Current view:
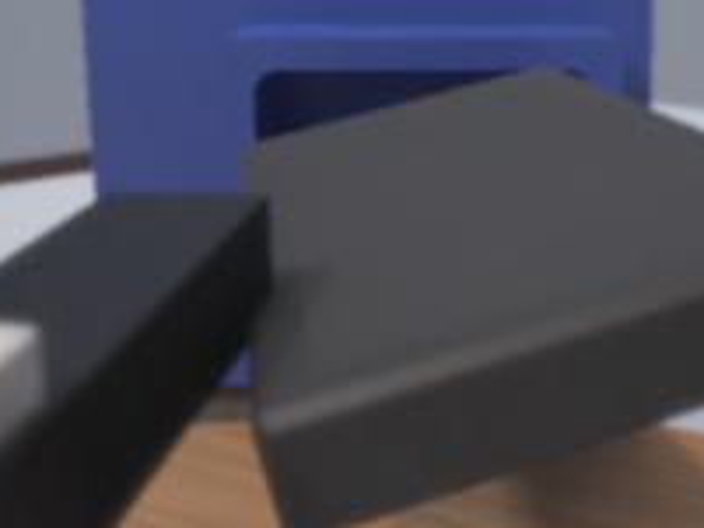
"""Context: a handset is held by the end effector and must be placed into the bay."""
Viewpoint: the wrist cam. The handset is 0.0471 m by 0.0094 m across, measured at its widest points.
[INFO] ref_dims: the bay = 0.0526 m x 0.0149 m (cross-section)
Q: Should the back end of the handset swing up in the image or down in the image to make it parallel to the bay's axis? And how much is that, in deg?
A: down, 1°

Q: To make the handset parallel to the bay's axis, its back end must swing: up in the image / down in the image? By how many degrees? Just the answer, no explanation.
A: down, 1°

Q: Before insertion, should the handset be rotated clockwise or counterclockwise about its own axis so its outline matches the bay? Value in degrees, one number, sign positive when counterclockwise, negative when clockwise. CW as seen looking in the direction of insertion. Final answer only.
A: -14

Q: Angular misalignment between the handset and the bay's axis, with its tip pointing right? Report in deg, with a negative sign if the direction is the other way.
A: -10

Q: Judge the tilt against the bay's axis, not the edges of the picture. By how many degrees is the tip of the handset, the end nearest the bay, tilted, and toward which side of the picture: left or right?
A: 10° to the left

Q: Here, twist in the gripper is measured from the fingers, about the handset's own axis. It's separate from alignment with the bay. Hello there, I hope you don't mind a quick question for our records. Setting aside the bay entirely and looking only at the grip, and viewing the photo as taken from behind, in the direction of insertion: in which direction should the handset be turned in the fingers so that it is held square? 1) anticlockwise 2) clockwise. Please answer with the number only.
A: 2

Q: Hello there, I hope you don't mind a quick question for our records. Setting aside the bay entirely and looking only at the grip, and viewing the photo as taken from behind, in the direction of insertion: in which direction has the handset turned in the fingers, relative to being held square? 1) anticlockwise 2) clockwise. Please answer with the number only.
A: 1

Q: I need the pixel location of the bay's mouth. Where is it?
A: [425, 116]

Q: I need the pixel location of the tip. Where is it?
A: [406, 134]

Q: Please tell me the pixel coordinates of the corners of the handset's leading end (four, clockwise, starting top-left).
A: [246, 151], [546, 71], [557, 118], [261, 200]

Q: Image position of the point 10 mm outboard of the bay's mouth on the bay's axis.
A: [423, 127]

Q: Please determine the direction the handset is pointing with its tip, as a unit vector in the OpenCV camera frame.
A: [-0.26, -0.17, 0.95]

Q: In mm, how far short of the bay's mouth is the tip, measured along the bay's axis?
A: Unclear when looking along the axis: roughly 0 to 17 mm. A side view would settle it.

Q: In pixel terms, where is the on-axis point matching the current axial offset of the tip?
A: [423, 131]

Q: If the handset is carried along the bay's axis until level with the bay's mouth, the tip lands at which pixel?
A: [409, 119]

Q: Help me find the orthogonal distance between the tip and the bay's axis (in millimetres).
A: 2.4 mm
